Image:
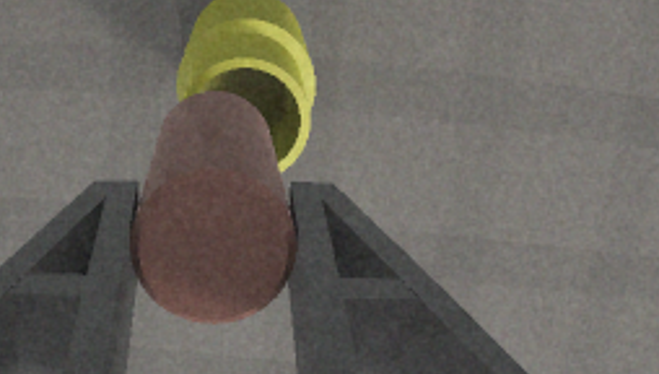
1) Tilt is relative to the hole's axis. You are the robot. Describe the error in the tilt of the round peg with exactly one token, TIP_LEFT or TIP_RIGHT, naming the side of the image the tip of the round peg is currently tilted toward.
TIP_LEFT
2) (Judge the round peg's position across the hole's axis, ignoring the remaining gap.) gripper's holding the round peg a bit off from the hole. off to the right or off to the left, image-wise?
to the left
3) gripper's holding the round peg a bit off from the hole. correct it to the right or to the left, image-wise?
to the right
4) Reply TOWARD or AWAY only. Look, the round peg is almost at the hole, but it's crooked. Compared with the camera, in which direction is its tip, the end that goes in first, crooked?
AWAY
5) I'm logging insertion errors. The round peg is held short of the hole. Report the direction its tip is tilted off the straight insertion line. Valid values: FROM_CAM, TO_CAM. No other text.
FROM_CAM
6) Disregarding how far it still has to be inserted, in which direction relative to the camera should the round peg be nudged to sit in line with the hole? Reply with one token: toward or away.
toward
